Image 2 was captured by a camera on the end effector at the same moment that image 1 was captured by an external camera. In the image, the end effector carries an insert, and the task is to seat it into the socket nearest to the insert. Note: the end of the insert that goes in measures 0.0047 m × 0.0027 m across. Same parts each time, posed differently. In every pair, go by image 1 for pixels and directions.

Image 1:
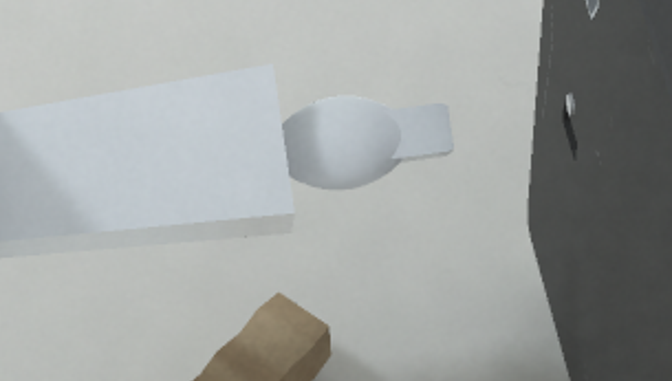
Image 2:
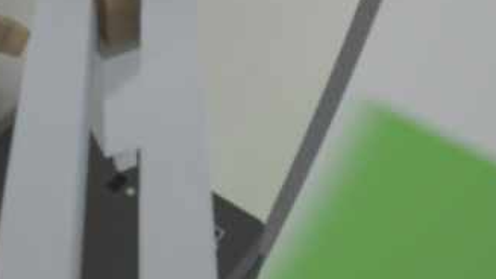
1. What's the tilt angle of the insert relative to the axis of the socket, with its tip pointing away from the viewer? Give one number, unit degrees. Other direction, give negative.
-1
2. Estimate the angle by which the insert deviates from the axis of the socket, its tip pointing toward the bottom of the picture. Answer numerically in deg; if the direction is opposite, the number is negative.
2
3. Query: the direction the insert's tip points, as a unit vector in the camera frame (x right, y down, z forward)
[0.99, -0.14, 0.09]

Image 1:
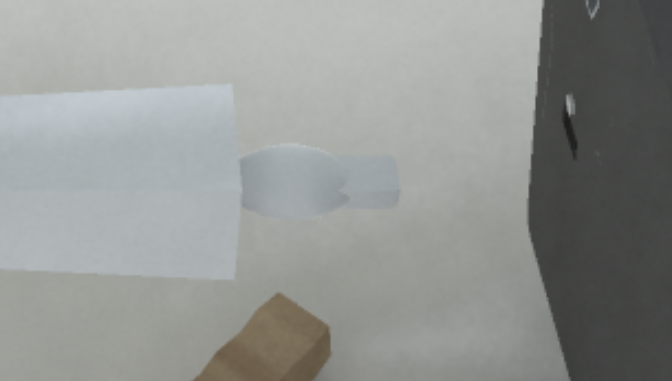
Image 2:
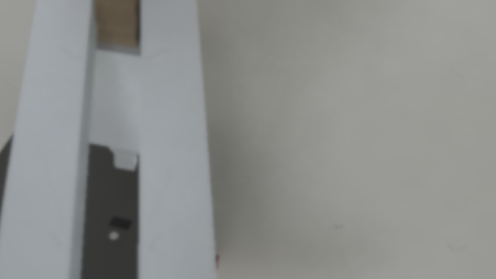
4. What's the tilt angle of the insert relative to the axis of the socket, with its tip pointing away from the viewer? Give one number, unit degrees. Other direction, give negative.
3
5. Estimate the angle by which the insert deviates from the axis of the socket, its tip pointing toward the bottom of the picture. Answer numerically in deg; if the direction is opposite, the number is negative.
9
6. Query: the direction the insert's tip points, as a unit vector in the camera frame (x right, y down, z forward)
[0.98, -0.02, 0.17]

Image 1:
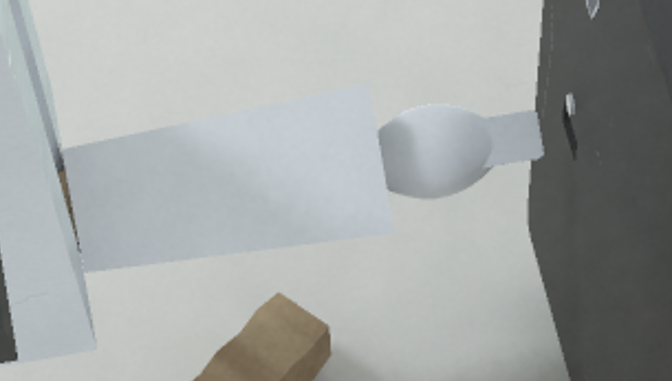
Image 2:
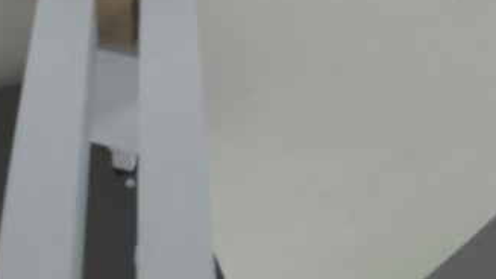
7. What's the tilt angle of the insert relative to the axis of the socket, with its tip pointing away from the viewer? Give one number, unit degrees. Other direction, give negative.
0
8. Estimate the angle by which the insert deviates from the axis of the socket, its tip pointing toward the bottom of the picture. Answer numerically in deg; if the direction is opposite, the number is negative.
0
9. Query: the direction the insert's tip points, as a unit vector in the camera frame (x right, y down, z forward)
[0.98, -0.18, 0.11]

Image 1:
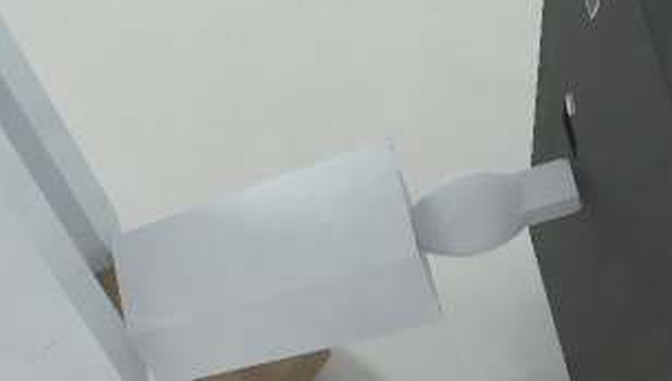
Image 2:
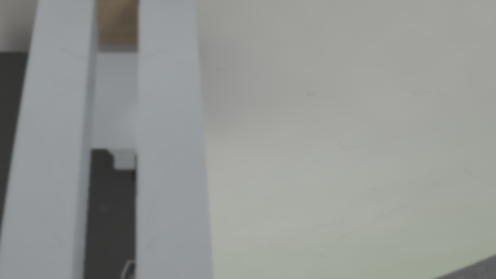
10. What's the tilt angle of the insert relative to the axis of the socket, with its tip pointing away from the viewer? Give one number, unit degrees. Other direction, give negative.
-9
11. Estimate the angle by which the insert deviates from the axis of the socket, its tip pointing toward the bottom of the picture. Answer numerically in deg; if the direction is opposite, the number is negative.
-7
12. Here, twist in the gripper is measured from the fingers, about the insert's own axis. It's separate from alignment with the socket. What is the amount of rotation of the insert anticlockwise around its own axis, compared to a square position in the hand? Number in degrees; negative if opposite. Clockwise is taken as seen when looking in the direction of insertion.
0
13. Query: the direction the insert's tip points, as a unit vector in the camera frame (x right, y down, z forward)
[0.96, -0.28, -0.06]

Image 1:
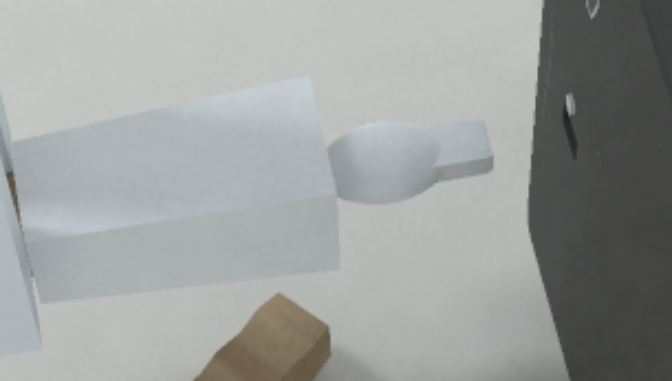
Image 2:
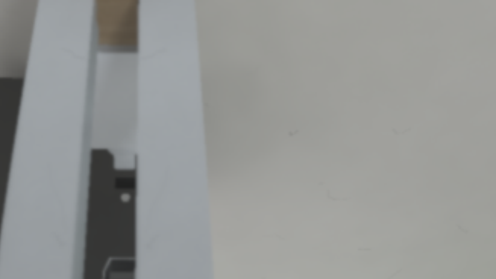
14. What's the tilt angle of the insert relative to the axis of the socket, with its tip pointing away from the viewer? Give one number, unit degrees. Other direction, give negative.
0
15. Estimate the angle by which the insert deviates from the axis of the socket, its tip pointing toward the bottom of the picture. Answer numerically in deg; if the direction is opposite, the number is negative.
0
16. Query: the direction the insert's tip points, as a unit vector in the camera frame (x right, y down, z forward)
[0.98, -0.18, 0.11]

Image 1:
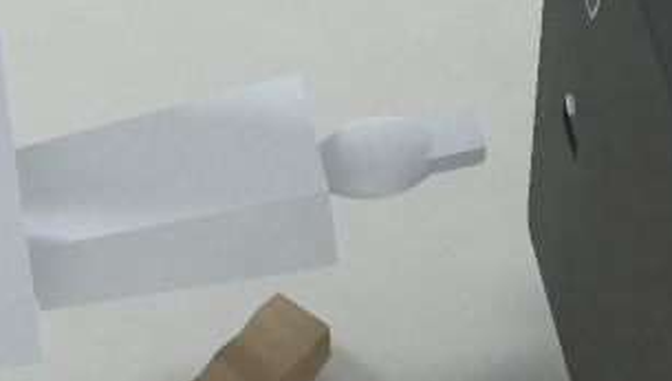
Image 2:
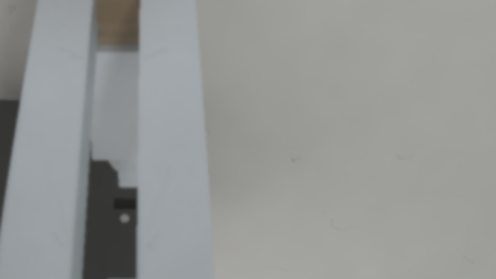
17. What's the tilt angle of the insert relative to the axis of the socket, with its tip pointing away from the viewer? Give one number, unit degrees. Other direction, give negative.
-1
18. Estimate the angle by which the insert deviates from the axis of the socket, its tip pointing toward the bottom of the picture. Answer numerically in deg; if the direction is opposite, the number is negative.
-2
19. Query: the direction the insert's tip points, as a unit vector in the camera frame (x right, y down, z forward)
[0.97, -0.22, 0.09]
